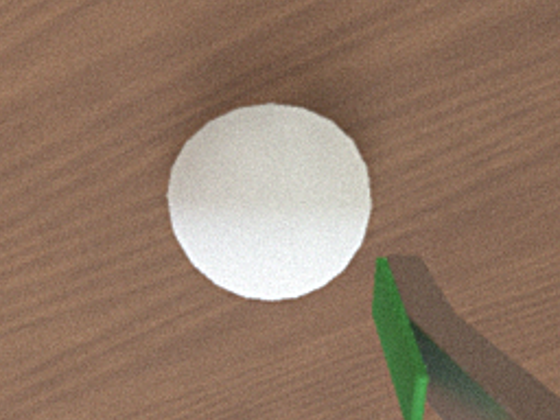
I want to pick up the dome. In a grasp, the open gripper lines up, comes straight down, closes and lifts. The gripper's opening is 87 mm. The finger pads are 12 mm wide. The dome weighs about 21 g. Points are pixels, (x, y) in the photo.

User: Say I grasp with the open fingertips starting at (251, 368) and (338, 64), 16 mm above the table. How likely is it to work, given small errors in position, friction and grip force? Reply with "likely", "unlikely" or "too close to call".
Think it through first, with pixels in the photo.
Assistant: Way in: clear.
The fingers overlap it by 10 mm from their tips.
They meet a corner or a slope.
That's too steep for friction to hold.
Answer: unlikely
